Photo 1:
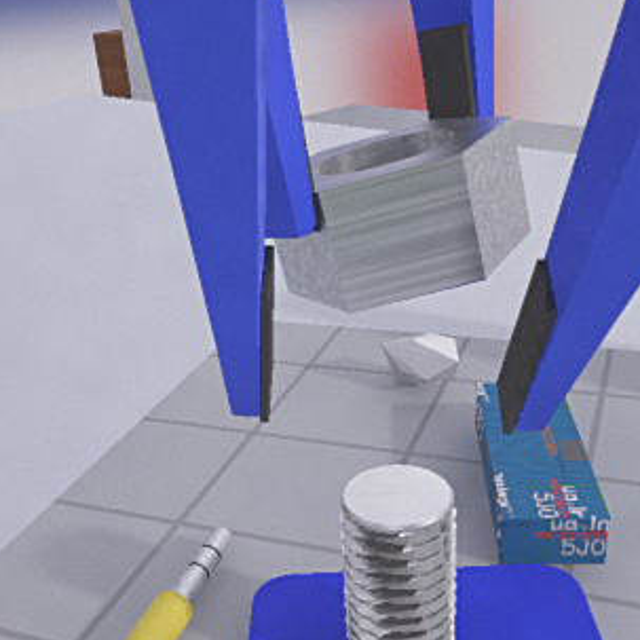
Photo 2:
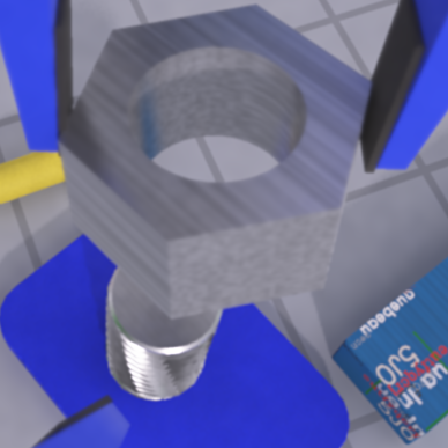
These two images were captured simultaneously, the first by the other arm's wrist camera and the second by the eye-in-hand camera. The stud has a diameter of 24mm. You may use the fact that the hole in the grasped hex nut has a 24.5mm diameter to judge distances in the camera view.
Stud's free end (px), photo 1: (396, 493)
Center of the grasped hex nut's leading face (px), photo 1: (407, 264)
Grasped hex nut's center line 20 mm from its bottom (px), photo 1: (382, 154)
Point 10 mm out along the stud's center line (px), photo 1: (395, 451)
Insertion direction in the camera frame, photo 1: [0.08, 0.88, 0.47]
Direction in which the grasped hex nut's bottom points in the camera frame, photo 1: [0.27, 0.87, 0.40]
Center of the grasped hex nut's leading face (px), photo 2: (214, 197)
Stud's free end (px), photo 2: (165, 295)
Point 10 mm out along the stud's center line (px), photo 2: (169, 278)
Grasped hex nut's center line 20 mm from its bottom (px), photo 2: (216, 112)
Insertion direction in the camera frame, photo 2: [-0.02, 0.48, 0.88]
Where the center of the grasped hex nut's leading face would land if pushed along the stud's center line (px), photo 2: (187, 298)
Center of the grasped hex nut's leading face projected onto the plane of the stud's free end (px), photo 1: (411, 484)
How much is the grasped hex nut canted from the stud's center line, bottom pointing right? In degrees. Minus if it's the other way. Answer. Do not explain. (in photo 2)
7
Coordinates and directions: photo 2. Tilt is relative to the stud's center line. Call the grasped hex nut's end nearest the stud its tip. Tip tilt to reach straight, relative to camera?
9° away from the camera.
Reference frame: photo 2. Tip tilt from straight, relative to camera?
9° toward the camera.
